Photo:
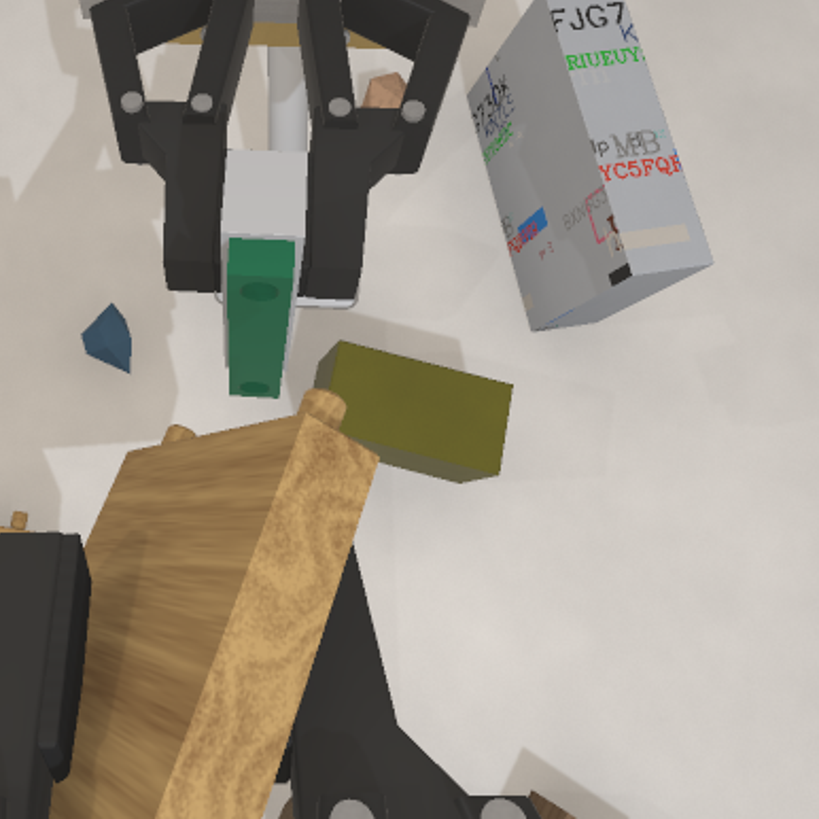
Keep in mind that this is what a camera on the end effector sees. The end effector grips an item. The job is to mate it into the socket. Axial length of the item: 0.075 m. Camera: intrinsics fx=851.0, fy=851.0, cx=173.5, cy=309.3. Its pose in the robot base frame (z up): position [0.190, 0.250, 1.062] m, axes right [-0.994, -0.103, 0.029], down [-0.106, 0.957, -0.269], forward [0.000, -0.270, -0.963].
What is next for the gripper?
Tilt the item's rear end 17 deg right, pivoting on its tip. Twist it 31 deg counterclockwise, as seen from its rear end. Shift the item 1.2 mm right and 25.5 mm away from the camera. Then guide it straight in.
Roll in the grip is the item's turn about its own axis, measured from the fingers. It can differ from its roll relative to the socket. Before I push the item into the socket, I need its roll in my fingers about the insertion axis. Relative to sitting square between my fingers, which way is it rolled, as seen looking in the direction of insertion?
Clockwise
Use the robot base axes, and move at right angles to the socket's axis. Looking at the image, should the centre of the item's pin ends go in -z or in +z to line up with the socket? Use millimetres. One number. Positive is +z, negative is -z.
-24.8
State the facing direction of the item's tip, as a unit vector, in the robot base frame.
[-0.30, -0.94, -0.14]
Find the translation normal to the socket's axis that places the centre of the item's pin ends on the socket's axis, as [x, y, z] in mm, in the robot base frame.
[-3.9, 4.7, -24.8]
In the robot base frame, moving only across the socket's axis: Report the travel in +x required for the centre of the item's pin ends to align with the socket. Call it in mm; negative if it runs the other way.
-3.9
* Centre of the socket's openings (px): (256, 345)
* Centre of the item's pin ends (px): (245, 415)
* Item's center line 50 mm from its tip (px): (105, 760)
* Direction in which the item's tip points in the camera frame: [0.39, -0.83, 0.39]
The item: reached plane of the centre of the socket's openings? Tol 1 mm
No
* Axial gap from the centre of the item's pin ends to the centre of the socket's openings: 23.3 mm
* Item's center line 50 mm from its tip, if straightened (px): (221, 794)
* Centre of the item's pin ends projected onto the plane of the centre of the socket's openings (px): (253, 280)
